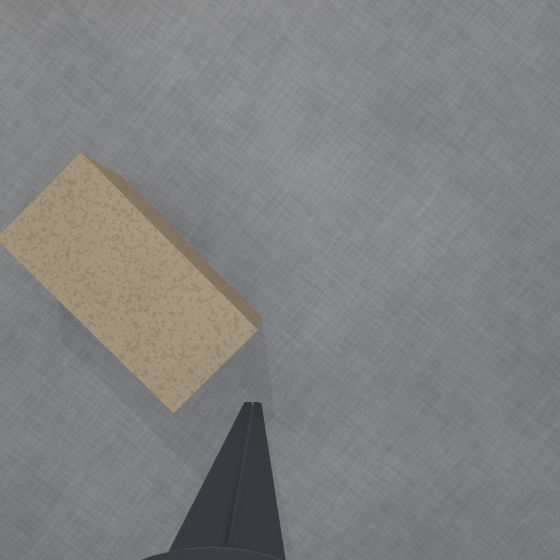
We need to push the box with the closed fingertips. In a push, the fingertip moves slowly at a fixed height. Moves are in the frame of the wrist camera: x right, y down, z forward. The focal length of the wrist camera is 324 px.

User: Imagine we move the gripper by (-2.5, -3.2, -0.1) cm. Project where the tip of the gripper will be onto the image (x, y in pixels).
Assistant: (195, 341)

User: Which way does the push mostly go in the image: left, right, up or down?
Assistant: up

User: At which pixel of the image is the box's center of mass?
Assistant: (144, 282)

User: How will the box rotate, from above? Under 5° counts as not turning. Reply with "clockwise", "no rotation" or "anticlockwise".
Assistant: no rotation

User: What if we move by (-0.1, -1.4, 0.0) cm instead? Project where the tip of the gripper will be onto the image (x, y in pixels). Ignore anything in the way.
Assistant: (250, 381)

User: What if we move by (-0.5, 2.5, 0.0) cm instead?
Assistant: (242, 467)
